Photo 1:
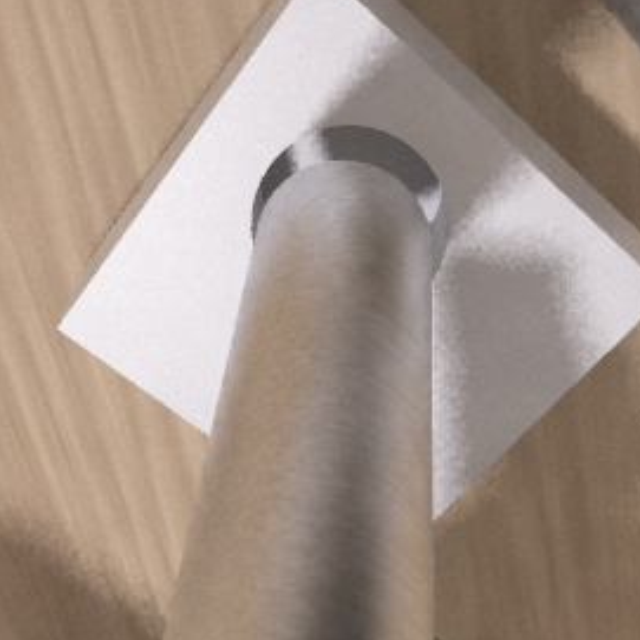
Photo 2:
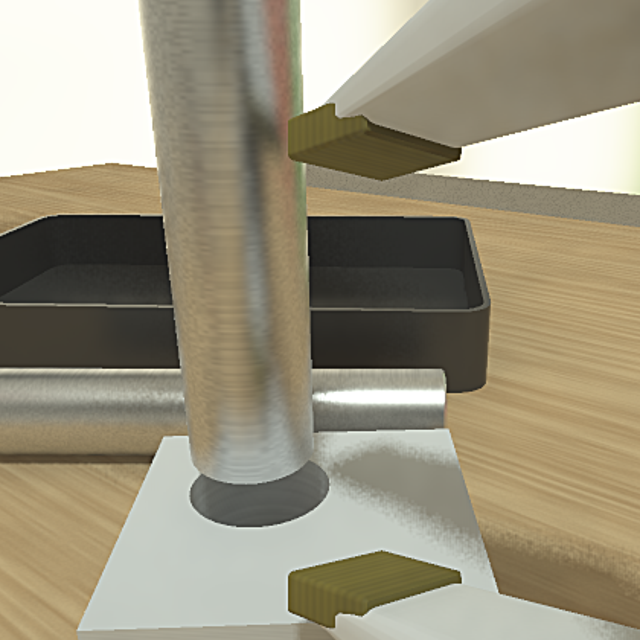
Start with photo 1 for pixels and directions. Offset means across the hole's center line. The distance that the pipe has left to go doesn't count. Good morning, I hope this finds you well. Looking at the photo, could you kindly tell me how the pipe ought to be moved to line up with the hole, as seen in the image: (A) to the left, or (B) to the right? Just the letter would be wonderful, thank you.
B
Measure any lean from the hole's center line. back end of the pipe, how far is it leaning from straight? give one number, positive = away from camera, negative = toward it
+3°
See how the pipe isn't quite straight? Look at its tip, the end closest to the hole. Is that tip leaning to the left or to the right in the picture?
Right
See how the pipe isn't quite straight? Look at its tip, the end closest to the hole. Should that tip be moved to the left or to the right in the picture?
Left
